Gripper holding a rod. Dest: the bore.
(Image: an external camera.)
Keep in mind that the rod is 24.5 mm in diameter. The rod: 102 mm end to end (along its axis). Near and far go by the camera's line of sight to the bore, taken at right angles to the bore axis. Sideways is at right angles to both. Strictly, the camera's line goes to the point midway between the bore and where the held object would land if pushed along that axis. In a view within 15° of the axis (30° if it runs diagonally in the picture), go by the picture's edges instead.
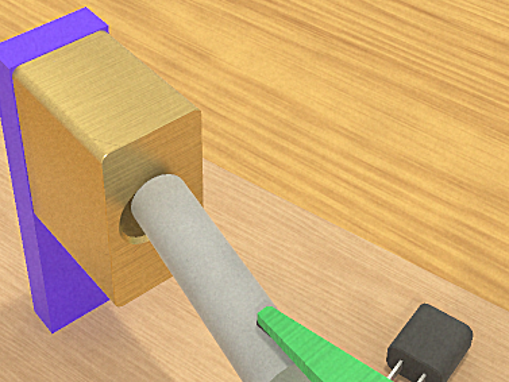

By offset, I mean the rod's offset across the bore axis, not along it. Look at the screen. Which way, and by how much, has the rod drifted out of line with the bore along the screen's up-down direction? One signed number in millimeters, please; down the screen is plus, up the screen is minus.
-5.3 mm
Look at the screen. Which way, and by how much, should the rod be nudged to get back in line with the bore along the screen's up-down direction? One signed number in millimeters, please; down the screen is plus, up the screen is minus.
+5.3 mm
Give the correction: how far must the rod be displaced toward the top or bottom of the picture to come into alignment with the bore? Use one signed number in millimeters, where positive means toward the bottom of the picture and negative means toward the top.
+5.3 mm
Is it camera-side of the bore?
Yes.
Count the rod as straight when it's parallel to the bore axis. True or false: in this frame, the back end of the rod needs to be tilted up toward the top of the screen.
True
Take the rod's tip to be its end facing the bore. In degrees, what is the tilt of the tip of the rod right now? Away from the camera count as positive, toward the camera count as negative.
+6°
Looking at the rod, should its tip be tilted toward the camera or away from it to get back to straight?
toward
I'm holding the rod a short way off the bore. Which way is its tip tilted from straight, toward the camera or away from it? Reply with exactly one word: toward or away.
away
